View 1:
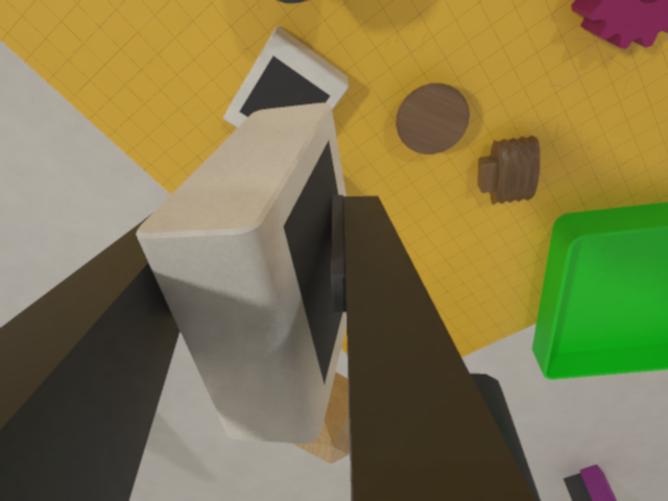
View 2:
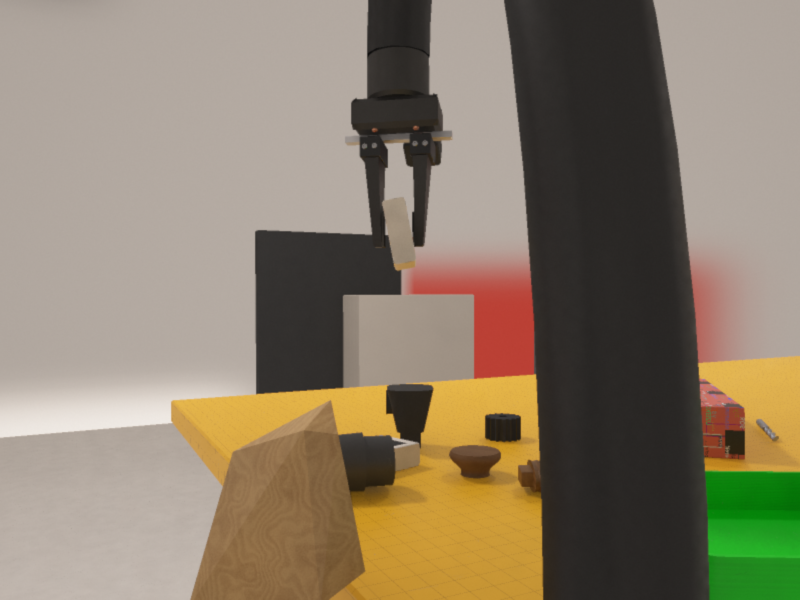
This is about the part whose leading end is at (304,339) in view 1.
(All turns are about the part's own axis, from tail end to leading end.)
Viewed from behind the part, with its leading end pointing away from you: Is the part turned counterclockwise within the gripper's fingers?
no

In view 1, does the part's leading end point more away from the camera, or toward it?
away

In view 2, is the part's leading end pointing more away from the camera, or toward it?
toward

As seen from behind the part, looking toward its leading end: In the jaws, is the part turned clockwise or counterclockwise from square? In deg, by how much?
clockwise, 11°
